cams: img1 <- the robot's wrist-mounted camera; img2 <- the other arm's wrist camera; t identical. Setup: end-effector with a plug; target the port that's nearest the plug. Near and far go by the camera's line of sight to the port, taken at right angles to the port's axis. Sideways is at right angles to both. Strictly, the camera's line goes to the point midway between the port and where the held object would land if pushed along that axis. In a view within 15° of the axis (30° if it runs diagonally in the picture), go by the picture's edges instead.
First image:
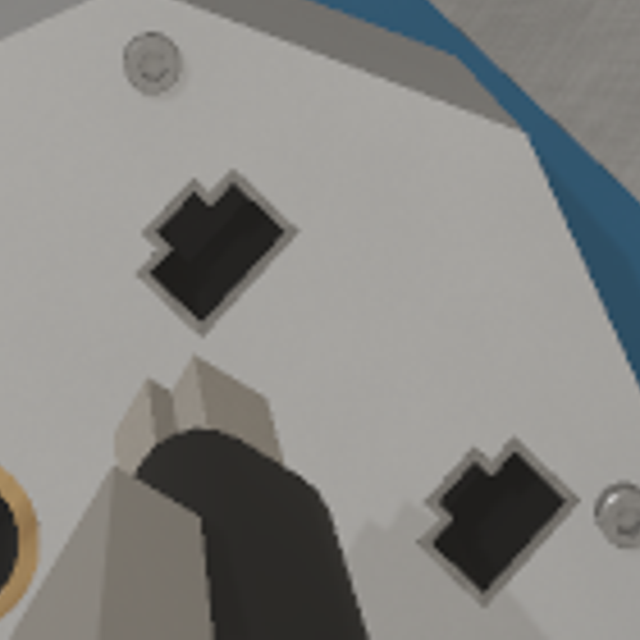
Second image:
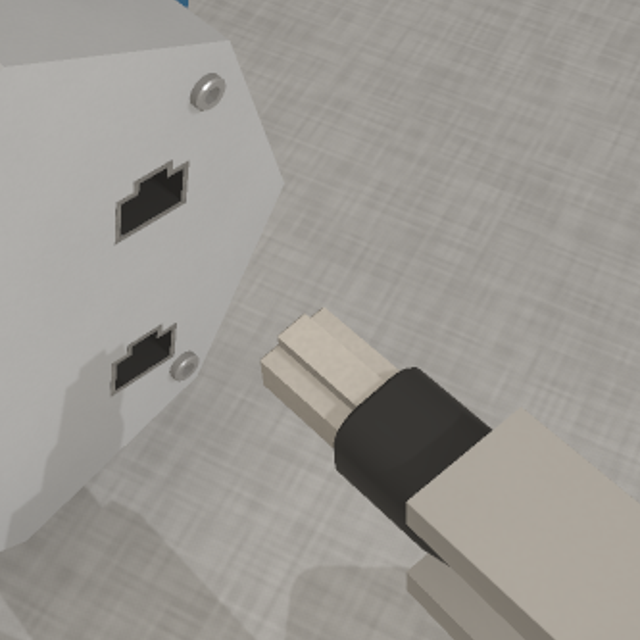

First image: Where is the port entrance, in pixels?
(217, 252)

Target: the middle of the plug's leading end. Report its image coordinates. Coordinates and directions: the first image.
(191, 440)

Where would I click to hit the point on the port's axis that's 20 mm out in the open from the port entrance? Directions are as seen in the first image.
(240, 343)

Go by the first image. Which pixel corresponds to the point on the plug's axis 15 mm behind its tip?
(209, 552)

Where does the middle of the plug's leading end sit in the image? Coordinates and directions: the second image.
(292, 345)

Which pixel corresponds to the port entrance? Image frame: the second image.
(151, 202)

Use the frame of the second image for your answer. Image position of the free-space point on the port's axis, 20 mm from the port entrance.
(243, 282)

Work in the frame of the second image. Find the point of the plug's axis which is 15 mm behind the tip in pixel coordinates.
(374, 417)

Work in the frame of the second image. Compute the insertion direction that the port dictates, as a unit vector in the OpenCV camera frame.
[-0.61, -0.57, 0.54]

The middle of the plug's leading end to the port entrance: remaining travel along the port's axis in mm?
34.0 mm

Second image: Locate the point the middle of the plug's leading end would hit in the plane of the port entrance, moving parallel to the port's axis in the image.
(128, 201)

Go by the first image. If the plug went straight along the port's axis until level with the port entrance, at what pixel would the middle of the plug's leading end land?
(162, 264)

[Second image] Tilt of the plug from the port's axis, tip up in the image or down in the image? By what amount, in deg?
0.0 degrees

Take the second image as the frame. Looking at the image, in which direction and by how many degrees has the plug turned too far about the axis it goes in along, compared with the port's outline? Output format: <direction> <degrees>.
counterclockwise 12.6

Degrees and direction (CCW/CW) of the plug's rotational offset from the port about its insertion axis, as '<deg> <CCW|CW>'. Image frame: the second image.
12.6 CCW

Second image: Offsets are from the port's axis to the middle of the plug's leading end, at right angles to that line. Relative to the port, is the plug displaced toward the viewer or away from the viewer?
Toward the viewer

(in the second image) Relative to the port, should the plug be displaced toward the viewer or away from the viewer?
Away from the viewer
